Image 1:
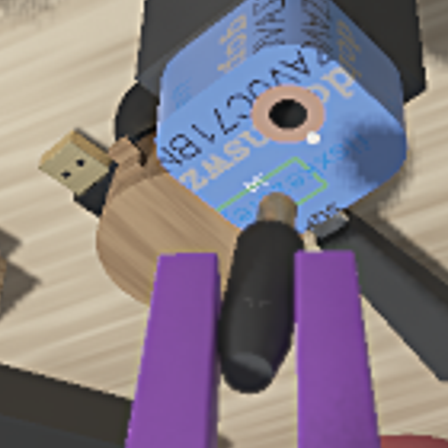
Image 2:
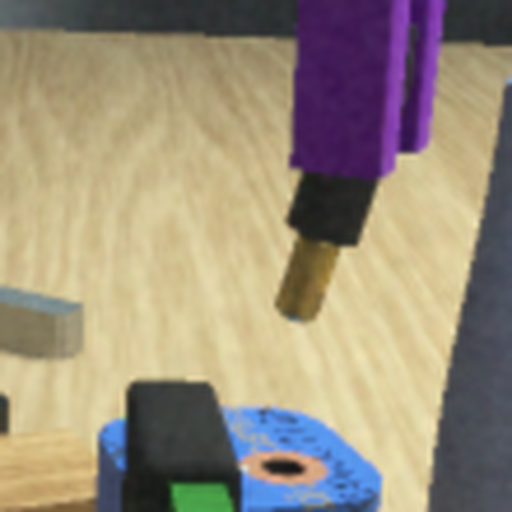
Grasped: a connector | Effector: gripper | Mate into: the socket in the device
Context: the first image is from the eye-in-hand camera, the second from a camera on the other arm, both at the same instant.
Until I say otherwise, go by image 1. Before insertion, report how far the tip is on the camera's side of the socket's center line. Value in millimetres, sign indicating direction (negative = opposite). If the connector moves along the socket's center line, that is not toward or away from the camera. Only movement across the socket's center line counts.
-0.5

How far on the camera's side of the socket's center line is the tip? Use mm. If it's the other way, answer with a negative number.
-0.5

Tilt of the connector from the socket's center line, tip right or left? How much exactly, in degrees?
Right, 5°

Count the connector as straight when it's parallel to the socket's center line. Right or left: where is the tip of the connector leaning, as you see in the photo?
right

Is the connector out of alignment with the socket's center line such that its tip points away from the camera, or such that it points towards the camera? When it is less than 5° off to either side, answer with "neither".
Away

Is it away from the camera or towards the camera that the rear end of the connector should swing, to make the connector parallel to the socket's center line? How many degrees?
Away, 12°

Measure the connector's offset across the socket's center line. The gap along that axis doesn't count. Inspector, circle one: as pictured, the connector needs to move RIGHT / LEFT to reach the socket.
Right

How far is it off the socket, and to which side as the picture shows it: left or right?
1.4 mm to the left
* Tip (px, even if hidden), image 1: (278, 206)
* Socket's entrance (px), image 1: (288, 114)
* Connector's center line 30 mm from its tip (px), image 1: (254, 335)
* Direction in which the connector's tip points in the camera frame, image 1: [0.07, -0.59, 0.81]
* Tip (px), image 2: (294, 317)
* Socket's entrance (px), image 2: (283, 467)
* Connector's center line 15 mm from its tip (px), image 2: (331, 202)
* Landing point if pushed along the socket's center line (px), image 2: (283, 463)
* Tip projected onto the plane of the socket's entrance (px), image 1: (278, 117)
